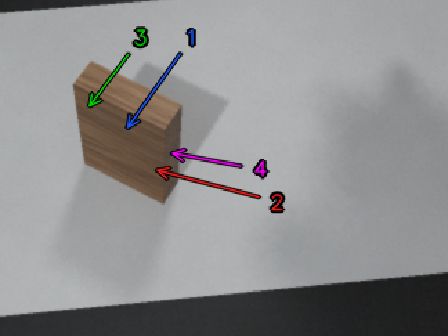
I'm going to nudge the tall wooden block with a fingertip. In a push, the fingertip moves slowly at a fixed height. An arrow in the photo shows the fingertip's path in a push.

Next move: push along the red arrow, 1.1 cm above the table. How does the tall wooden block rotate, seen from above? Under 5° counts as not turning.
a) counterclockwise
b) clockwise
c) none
c
